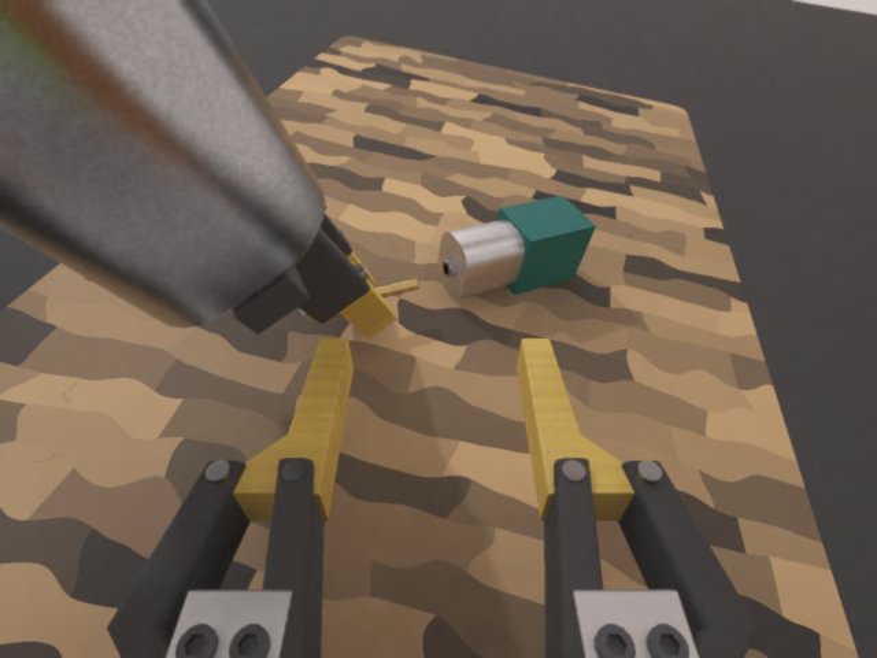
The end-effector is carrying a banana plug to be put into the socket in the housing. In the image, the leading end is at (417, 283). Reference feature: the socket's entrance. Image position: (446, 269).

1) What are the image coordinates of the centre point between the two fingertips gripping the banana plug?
(368, 304)
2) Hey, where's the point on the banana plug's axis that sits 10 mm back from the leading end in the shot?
(392, 290)
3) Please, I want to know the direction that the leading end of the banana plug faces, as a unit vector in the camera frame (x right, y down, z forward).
[0.88, -0.25, 0.40]
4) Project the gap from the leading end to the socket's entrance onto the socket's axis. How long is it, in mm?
13.3 mm
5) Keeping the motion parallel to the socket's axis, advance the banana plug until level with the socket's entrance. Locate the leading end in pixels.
(450, 275)
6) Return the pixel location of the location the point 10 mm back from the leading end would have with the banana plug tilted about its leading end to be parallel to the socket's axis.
(392, 290)
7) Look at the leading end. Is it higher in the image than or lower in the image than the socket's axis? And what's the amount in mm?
lower, 2.7 mm
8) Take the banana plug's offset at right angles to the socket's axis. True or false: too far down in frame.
True
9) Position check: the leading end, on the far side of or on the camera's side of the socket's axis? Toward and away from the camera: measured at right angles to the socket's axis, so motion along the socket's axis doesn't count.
camera's side
